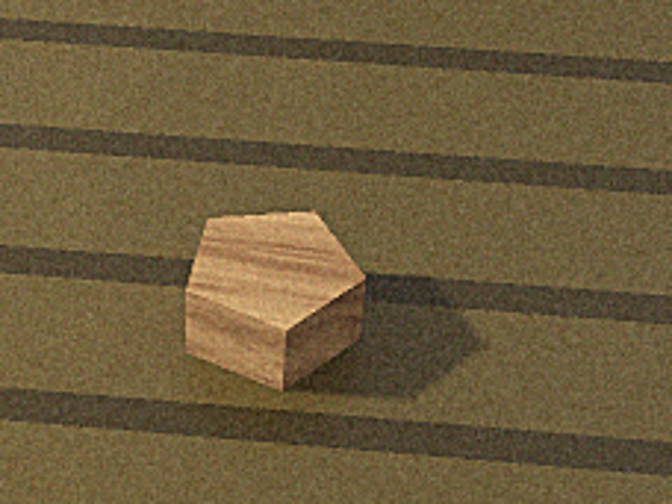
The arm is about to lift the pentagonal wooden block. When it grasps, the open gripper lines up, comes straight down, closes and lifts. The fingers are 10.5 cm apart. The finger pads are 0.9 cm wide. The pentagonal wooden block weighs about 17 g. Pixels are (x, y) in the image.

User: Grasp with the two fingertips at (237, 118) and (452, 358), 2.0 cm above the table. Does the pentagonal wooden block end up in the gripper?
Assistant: No.
